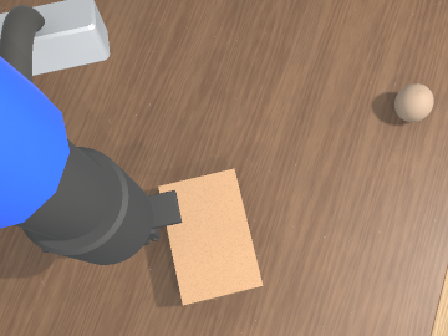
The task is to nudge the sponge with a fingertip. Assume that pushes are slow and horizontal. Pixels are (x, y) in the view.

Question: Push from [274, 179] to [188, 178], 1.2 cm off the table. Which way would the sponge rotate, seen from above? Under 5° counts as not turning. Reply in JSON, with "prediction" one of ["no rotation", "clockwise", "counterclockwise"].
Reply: {"prediction": "counterclockwise"}
